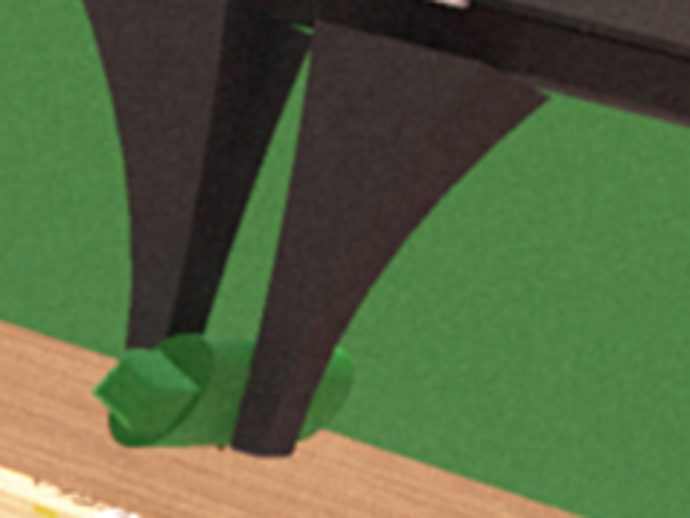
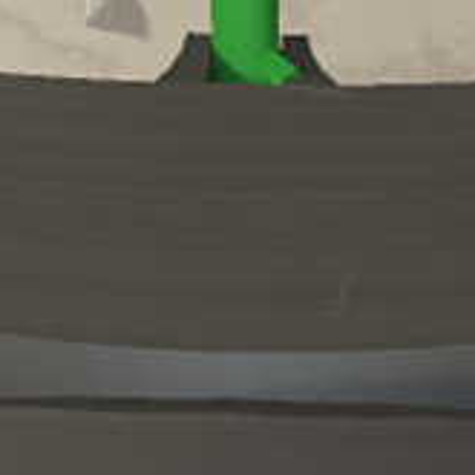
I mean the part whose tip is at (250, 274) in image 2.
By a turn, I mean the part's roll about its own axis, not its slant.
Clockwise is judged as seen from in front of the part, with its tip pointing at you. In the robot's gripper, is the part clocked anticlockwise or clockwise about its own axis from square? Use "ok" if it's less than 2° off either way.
clockwise
